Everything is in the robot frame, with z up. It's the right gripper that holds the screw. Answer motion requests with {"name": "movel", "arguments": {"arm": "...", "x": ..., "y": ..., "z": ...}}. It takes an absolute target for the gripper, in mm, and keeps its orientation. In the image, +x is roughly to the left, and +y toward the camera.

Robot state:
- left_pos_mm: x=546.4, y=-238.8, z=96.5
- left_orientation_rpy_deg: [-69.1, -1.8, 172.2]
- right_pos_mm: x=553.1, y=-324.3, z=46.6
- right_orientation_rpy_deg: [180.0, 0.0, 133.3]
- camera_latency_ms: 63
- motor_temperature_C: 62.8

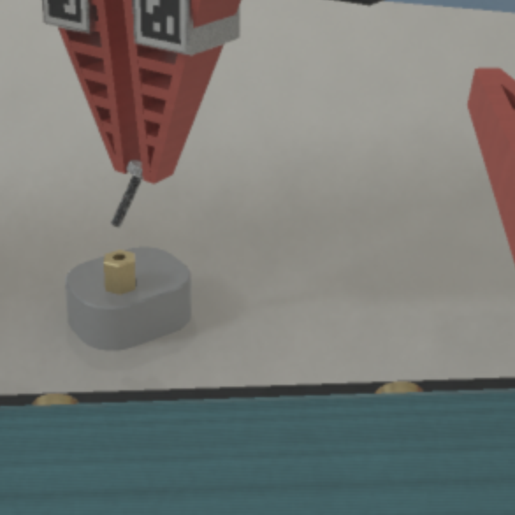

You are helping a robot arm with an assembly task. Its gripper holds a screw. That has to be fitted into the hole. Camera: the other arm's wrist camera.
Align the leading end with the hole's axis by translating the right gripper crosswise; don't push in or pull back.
{"name": "movel", "arguments": {"arm": "right", "x": 552.5, "y": -325.3, "z": 46.6}}
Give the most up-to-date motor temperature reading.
62.8 C
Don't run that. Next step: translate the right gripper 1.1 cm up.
{"name": "movel", "arguments": {"arm": "right", "x": 553.1, "y": -324.3, "z": 57.6}}
